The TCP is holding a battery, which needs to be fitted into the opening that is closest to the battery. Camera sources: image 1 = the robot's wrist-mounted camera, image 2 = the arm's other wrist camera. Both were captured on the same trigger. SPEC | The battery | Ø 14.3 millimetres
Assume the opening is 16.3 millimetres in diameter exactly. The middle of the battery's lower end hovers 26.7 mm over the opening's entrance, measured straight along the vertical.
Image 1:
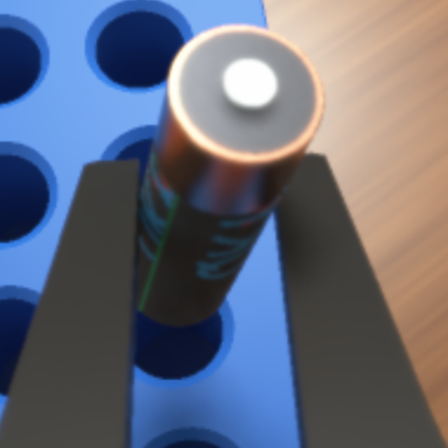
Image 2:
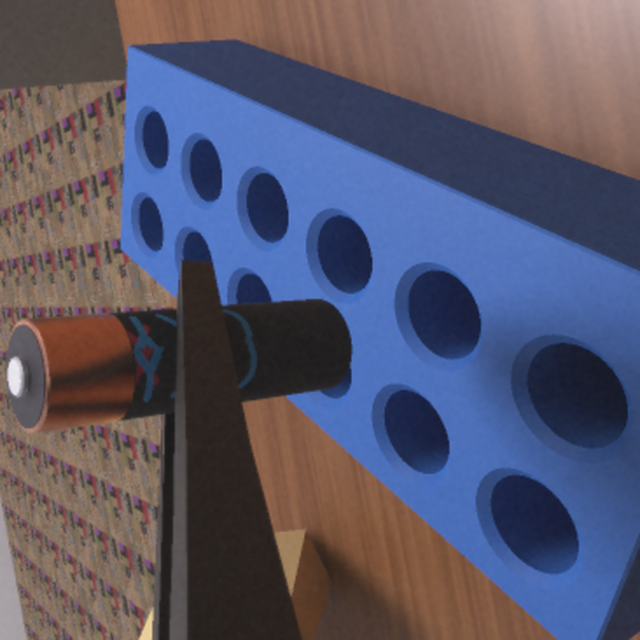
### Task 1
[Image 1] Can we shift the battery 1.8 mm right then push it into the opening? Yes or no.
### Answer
No. That move goes the wrong way. Swing the battery's back end 9° left and 2° down in the image, pivoting on its leading end. Shift the battery 1.8 mm left. Then slide it straight in.
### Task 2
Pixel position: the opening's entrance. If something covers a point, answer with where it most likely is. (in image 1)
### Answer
(171, 327)
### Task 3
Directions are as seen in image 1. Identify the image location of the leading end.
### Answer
(176, 275)
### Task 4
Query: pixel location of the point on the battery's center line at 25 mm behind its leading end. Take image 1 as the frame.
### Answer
(205, 201)
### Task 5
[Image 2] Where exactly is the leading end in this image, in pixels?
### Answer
(321, 343)
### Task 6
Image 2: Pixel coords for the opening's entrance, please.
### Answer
(435, 316)
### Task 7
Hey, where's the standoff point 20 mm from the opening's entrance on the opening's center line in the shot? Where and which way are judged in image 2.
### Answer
(351, 343)
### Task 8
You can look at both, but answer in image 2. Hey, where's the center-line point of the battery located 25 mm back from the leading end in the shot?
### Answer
(190, 357)
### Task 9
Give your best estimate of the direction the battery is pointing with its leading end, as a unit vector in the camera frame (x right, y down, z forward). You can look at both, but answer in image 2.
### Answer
[0.85, 0.00, 0.53]
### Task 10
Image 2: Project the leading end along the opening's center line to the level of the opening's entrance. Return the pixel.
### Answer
(437, 307)
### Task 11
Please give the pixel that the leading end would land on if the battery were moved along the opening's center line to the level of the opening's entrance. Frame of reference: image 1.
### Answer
(182, 325)
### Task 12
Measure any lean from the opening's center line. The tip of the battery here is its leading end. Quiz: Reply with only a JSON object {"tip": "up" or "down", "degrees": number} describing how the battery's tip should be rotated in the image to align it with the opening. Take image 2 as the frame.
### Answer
{"tip": "up", "degrees": 8}
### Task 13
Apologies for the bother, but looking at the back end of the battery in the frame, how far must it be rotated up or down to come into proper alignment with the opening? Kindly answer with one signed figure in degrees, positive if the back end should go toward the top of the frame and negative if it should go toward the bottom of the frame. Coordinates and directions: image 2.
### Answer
-8°
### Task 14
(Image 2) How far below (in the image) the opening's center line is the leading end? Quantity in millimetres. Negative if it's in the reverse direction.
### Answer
-1.4
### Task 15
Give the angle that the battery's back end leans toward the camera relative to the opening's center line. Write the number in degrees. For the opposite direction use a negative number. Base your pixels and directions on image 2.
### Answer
+6
